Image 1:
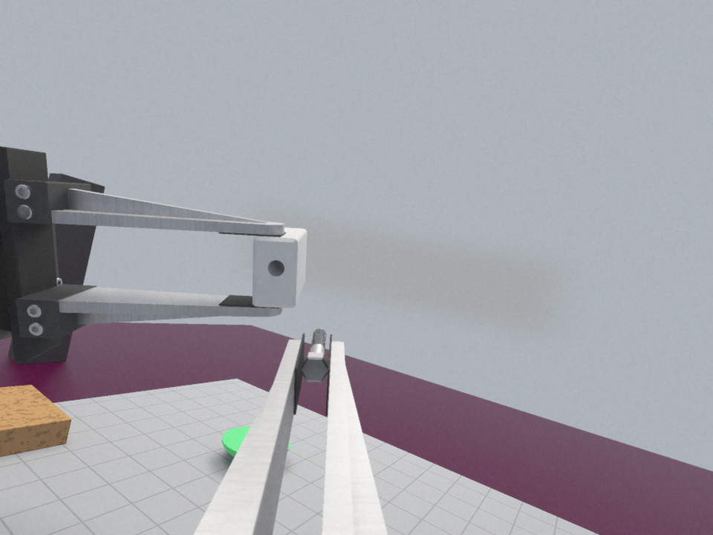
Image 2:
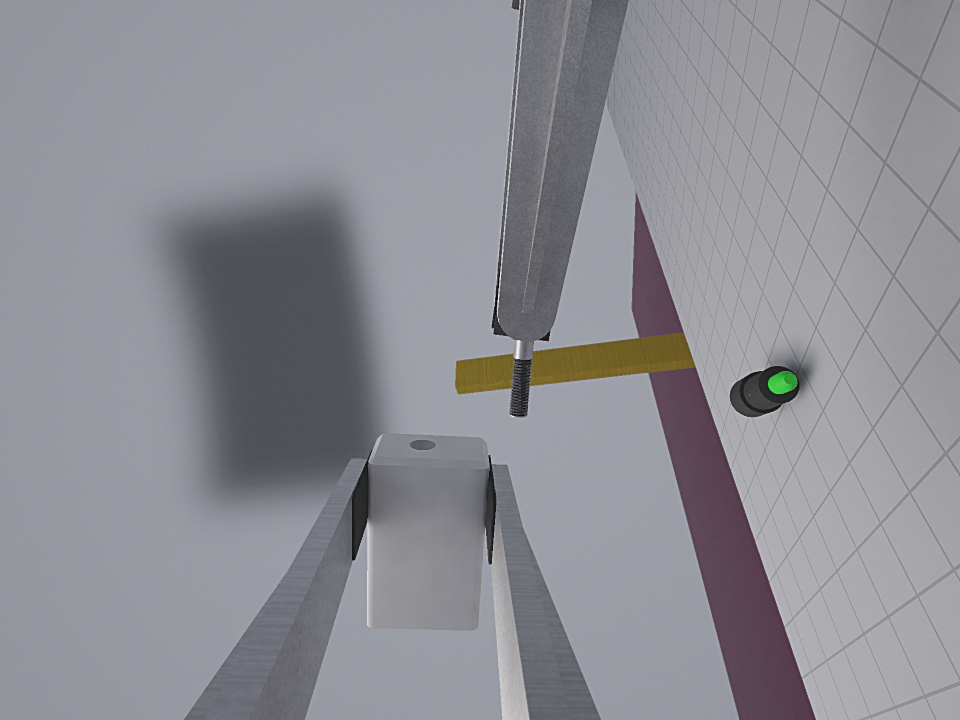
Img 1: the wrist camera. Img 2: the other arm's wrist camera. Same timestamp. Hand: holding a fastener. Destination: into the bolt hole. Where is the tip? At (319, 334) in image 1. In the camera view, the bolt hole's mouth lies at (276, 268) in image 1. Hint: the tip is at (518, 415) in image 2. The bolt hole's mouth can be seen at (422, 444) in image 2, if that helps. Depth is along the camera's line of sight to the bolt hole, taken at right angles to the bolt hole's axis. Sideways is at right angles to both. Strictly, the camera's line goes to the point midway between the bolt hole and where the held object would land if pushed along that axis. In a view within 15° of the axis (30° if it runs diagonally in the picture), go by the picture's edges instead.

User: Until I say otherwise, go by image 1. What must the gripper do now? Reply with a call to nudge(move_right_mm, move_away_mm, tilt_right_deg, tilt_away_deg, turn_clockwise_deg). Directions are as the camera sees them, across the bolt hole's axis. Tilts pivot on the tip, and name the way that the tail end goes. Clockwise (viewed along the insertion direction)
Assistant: nudge(-28.4, -20.6, 0, 0, 0)

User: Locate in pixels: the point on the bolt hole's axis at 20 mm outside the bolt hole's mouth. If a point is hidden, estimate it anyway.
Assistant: (267, 277)

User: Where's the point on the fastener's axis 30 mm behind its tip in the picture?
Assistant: (315, 362)

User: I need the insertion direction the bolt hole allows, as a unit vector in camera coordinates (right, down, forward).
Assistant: [-0.05, -0.19, 0.98]

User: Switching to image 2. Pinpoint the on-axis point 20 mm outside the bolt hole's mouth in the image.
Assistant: (425, 375)

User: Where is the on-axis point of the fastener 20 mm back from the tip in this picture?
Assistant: (523, 353)

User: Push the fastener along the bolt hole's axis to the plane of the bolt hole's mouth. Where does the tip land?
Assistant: (517, 423)

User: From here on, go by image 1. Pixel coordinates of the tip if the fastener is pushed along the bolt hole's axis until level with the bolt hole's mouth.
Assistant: (320, 332)
